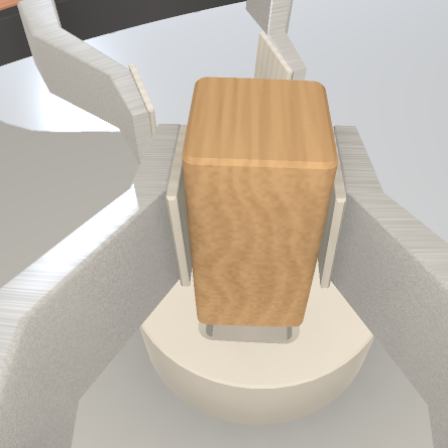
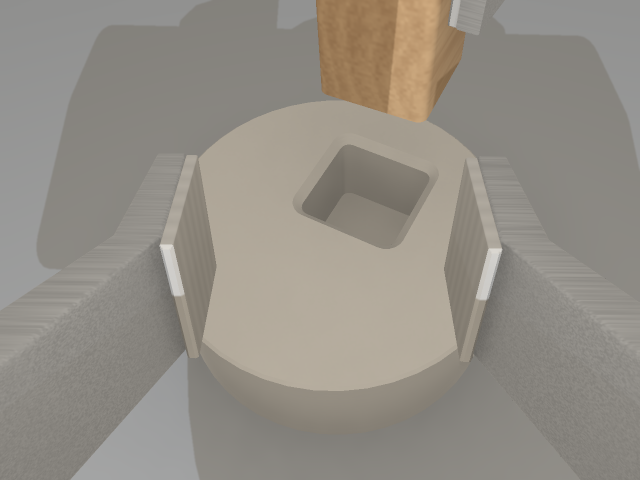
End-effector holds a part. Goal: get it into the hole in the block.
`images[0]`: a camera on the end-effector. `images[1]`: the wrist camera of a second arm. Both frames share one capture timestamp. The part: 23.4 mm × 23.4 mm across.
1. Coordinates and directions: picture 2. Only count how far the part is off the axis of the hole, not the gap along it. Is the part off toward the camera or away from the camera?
away from the camera
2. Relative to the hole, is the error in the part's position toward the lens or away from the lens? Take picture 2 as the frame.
Away from the lens
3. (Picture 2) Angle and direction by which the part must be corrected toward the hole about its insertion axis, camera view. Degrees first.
2° clockwise
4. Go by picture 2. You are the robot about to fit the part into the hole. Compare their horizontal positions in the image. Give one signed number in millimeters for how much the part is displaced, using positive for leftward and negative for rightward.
-4.6 mm
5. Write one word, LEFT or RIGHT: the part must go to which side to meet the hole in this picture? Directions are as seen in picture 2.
LEFT
